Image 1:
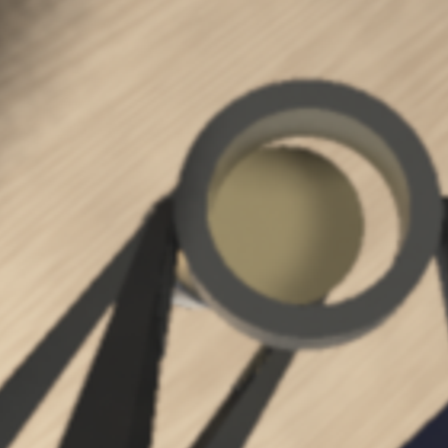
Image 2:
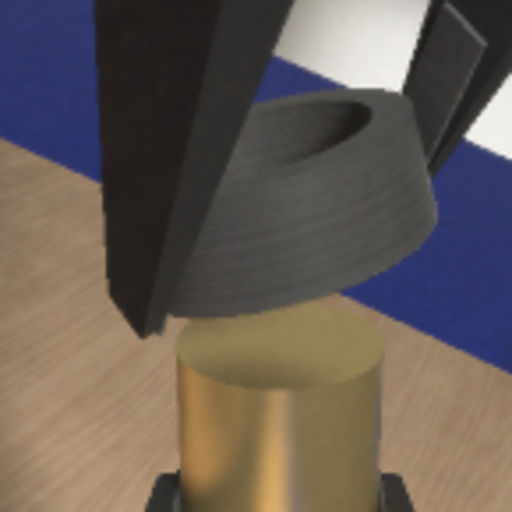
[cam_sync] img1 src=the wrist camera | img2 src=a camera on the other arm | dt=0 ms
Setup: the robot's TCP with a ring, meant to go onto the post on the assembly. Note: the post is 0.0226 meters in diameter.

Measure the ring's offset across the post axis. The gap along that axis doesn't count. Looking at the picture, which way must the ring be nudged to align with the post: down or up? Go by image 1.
Up
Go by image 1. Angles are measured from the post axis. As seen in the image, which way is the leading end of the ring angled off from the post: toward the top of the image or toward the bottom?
bottom
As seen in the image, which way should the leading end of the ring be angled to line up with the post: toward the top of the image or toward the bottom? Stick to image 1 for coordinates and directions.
top
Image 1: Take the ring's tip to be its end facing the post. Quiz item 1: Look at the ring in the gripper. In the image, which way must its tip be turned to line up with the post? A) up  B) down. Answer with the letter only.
A
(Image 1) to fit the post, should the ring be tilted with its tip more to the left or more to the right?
left
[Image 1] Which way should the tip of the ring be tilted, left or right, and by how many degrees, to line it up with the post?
Left, 11 degrees
